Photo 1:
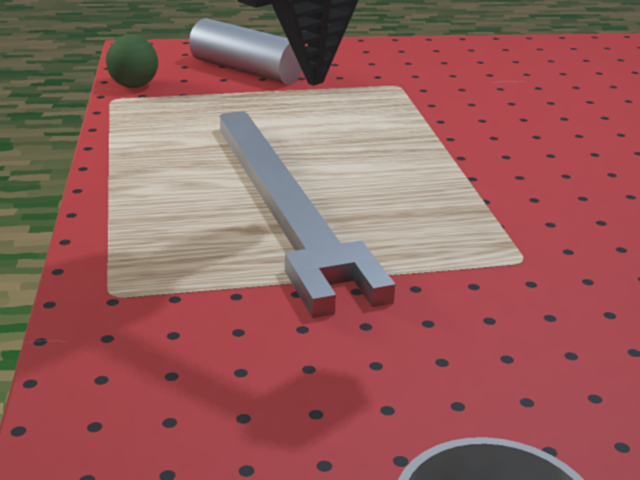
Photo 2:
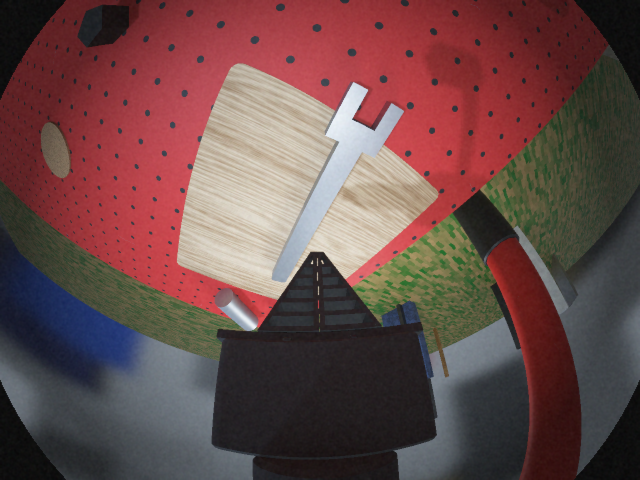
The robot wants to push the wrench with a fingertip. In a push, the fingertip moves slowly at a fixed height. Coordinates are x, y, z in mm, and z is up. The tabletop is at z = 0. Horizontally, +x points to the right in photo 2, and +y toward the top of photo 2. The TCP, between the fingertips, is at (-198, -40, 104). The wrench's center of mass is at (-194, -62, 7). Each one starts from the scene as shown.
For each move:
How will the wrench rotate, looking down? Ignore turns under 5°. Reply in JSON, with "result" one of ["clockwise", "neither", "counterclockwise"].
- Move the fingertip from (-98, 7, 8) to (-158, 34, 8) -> {"result": "counterclockwise"}
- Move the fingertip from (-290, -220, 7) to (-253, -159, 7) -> {"result": "neither"}
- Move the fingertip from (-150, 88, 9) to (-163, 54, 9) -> {"result": "neither"}
